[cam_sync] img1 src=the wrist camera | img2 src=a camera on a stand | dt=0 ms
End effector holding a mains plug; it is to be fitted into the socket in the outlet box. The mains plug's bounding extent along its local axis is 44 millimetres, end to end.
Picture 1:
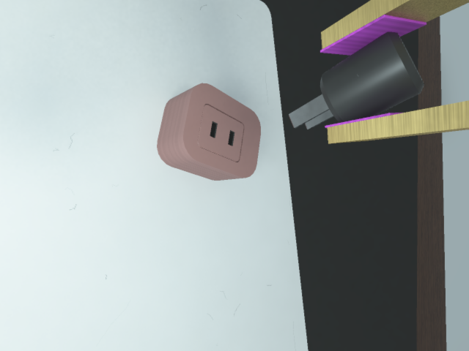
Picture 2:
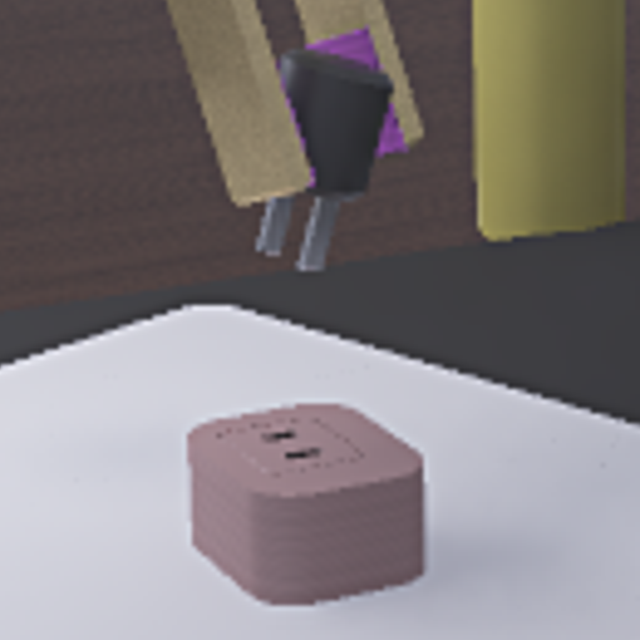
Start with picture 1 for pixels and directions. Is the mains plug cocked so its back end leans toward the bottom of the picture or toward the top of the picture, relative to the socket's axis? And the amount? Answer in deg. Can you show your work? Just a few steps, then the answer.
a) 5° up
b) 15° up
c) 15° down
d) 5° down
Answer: Tip at [298, 122]
30 mm back along its center line: [368, 83]
If it were straight, that would be at [371, 104]
The difference has a component of 21.6 px toward the top of the picture
At about 2.83 px/mm, that's 21.6 / 2.83 = 7.6 mm
Its back end leans asin(7.6 / 30) = 15° that way, so its tip points toward the bottom of the picture
Answer: b

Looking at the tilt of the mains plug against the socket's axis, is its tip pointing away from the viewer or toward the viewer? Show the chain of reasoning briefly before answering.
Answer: If it were straight, the mains plug would be seen about 58° from end-on
It's seen about 69° from end-on
Its back end leans 69 - 58 = 11° away from the viewer, so its tip points toward the viewer
Answer: toward

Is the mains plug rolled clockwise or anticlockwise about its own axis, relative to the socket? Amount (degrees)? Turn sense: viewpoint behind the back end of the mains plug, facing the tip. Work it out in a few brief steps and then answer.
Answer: Across its tip, its midline runs from [295, 116] to [301, 129]
Matched to the socket, that would run from [297, 116] to [299, 128]
So it's rolled about 21° anticlockwise
Answer: anticlockwise, 21°

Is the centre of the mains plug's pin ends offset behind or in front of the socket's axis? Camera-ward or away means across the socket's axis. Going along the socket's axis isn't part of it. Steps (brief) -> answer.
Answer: Picture 1: tip at [298, 122], socket at [222, 134]
Picture 2: tip at [288, 260], socket at [291, 445]
Let g be the gap along the axis, d the offset away from picture 1's camera, and s the offset downward in picture 1
s ≈ 3.9 mm
In picture 1 it looks 32.7 mm out along the axis: 0.68 g + 0.73 d - 0.01 s = 32.7
In picture 2 it looks 39.7 mm out along the axis: 0.93 g - 0.2 d - 0.29 s = 39.7
Solving: g = 44.6 mm, d = 3.3 mm
Answer: behind
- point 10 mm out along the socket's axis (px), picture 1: [235, 130]
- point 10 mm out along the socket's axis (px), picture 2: [290, 402]
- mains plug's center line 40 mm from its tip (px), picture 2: [336, 81]
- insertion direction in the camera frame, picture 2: [0.03, 0.93, 0.36]
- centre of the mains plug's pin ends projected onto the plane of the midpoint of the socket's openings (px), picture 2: [294, 453]
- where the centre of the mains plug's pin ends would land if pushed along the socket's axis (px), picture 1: [229, 140]
